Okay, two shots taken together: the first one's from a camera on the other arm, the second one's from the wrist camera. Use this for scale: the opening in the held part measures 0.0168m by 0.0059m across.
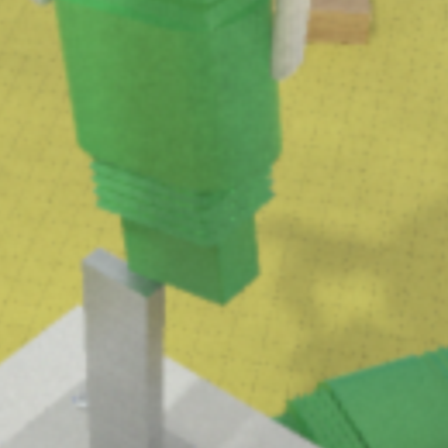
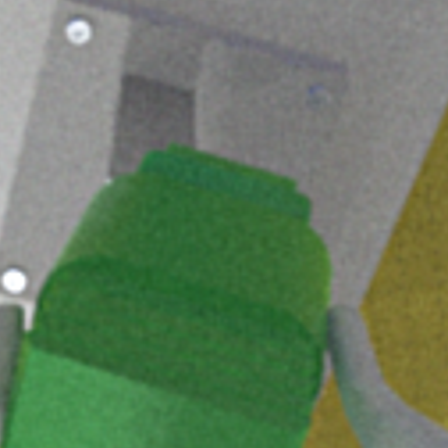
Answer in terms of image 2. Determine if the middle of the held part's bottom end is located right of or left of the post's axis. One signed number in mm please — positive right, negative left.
12.7
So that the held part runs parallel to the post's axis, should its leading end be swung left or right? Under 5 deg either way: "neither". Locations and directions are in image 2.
Left
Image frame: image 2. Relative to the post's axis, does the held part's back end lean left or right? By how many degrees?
8 deg left
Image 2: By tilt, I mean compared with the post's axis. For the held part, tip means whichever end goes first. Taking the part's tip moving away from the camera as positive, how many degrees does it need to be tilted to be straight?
-3°
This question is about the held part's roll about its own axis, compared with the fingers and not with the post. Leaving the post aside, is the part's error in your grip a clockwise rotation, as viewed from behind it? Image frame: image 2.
Yes
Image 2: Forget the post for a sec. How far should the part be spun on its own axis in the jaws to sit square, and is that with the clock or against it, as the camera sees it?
14 degrees against the clock
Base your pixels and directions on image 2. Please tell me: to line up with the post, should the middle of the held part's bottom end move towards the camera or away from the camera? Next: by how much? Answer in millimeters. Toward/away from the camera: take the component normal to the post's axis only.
3.2 mm away
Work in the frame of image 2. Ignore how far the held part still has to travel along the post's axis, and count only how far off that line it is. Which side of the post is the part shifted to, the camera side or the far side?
The camera side, 3.2 mm.
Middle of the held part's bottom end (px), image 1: (193, 272)
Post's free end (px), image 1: (122, 272)
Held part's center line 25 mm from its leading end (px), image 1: (179, 155)
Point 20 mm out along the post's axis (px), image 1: (121, 186)
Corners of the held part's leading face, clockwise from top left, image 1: (125, 270), (165, 239), (262, 275), (223, 308)
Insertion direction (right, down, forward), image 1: [-0.07, 0.71, 0.70]
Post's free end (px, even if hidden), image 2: (149, 204)
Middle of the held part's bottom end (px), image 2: (224, 191)
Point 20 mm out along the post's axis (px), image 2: (146, 260)
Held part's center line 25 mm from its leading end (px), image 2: (204, 253)
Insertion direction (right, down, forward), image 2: [0.06, -0.48, 0.88]
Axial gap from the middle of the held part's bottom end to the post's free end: 1.9 mm
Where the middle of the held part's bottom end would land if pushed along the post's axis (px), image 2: (223, 186)
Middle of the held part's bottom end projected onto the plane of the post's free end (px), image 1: (193, 280)
